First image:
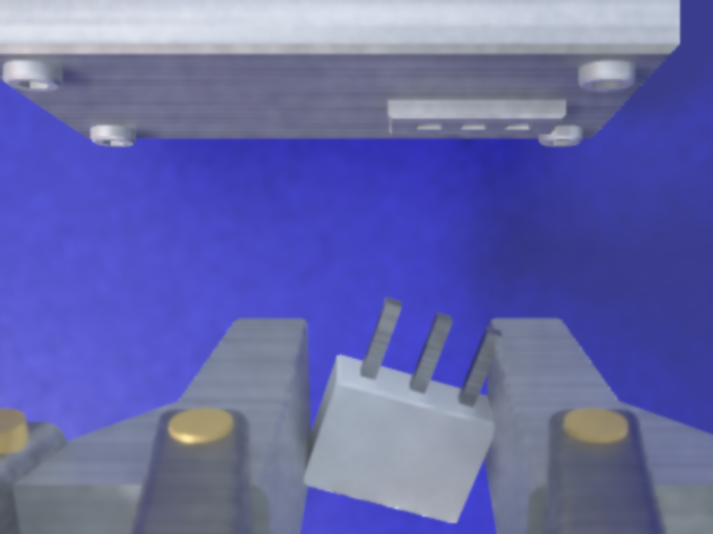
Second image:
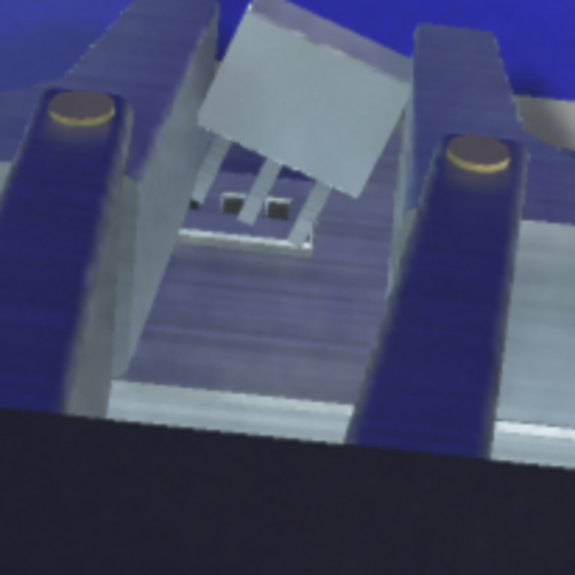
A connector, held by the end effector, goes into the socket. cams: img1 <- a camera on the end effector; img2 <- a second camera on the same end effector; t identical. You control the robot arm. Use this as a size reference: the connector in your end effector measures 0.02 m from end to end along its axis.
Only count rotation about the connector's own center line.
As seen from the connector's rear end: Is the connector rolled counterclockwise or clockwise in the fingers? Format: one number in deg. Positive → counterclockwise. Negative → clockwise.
-2
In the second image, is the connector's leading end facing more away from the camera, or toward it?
Away
